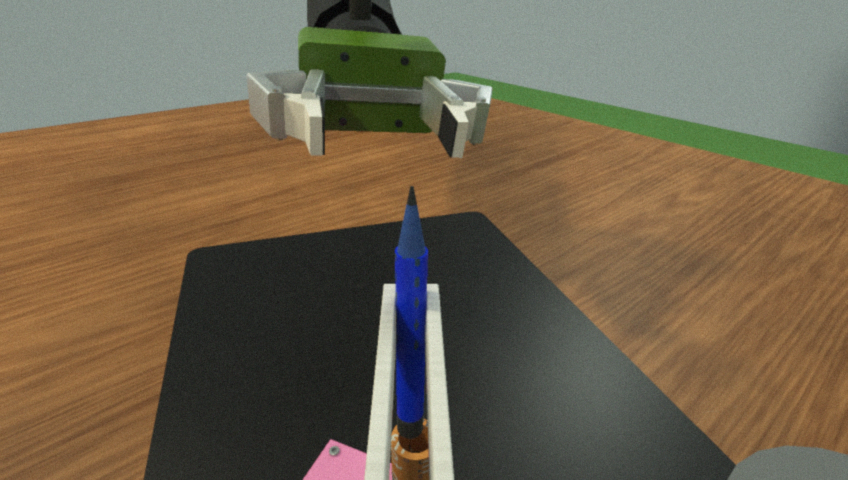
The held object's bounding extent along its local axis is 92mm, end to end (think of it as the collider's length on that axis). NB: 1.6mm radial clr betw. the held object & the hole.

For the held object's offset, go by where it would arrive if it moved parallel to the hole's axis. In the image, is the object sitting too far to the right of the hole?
No
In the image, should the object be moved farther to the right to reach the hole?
Yes
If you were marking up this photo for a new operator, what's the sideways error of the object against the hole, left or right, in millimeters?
Left, 2 mm
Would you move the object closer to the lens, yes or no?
Yes
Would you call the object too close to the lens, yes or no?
No
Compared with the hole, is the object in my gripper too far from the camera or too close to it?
It's too far from the camera.
